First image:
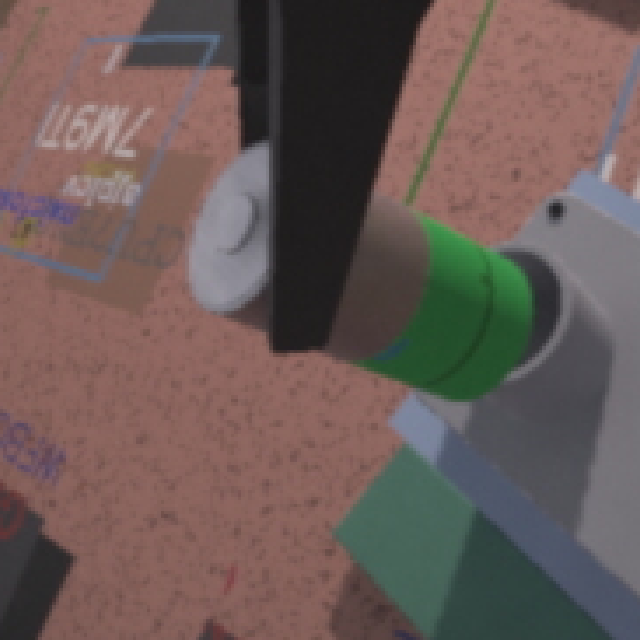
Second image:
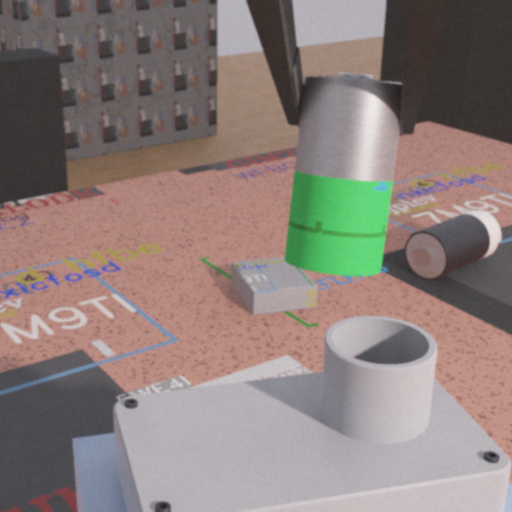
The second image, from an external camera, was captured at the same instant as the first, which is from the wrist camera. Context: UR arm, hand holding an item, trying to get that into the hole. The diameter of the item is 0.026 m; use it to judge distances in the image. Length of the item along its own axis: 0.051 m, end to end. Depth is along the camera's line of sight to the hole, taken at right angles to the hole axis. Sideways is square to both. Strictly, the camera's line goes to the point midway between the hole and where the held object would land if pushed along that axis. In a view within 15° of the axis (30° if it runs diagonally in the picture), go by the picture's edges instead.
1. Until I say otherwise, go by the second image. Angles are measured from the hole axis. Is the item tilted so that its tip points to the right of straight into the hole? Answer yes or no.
no

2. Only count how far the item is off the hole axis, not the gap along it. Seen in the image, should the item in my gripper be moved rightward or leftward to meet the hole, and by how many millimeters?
Rightward, 14.6 mm

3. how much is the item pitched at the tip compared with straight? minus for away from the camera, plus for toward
+12.8°

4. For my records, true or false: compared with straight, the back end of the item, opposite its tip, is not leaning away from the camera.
False
